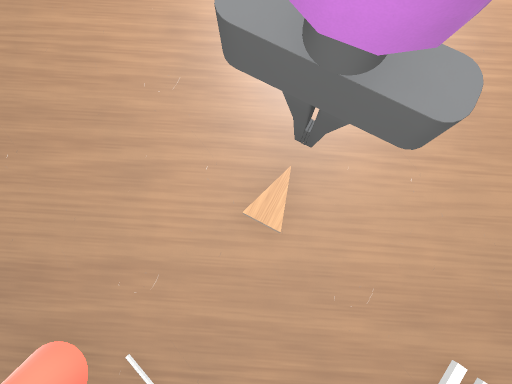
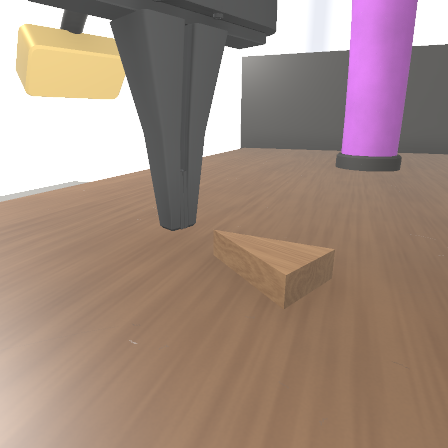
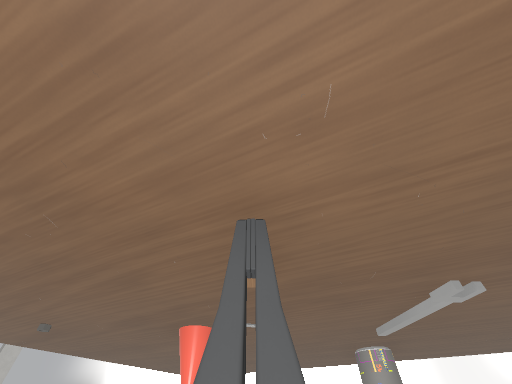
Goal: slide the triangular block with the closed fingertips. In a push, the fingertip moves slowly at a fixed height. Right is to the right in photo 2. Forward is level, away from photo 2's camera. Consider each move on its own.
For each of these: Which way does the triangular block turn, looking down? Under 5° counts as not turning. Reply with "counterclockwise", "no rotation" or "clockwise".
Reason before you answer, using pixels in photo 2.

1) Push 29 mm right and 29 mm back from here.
Center of mass: (273, 263)
Path: (178, 226) to (232, 245)
The line of the push goes through the center of mass.
That leaves almost no lever to turn it.
Answer: no rotation

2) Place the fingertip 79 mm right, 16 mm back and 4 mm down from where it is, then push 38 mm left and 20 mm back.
Center of mass: (273, 263)
Path: (329, 244) to (257, 258)
Looking along the push, its line passes 11 mm right of the center of mass.
Pushing on the right turns it counterclockwise.
Answer: counterclockwise

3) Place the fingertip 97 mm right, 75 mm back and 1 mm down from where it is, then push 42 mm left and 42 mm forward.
Center of mass: (273, 263)
Path: (438, 297) to (290, 251)
Looking along the push, its line passes 15 mm right of the center of mass.
Pushing on the right turns it counterclockwise.
Answer: counterclockwise

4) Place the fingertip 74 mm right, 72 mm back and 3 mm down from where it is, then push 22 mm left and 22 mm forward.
Center of mass: (273, 263)
Path: (365, 298) to (290, 272)
The line of the push goes through the center of mass.
That leaves almost no lever to turn it.
Answer: no rotation

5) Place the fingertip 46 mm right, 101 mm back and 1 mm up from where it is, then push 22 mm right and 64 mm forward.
Center of mass: (273, 263)
Path: (304, 341) to (321, 251)
Looking along the push, its line passes 18 mm right of the center of mass.
Pushing on the right turns it counterclockwise.
Answer: counterclockwise
